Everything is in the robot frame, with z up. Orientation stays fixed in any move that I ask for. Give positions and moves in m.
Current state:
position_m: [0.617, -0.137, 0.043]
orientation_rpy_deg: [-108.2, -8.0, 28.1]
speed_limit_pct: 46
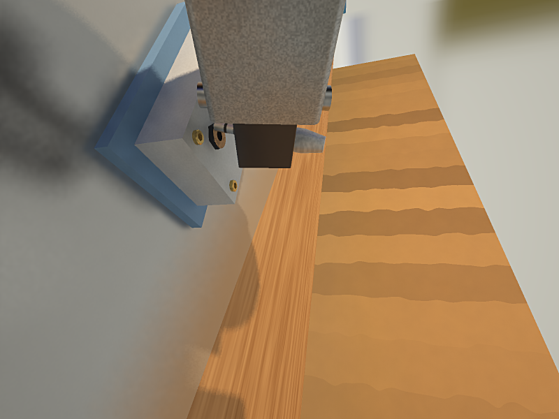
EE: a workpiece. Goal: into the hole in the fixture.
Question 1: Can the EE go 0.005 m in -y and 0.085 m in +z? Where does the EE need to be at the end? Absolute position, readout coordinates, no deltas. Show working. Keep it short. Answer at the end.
Now at [0.617, -0.137, 0.043]
Move by [0.000, -0.005, 0.085]
x: 0.617 + 0.000 = 0.617
y: -0.137 - 0.005 = -0.142
z: 0.043 + 0.085 = 0.128
=> [0.617, -0.142, 0.128]
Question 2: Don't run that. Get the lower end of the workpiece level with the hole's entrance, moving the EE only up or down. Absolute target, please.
[0.617, -0.137, 0.043]
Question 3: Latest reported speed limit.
46%
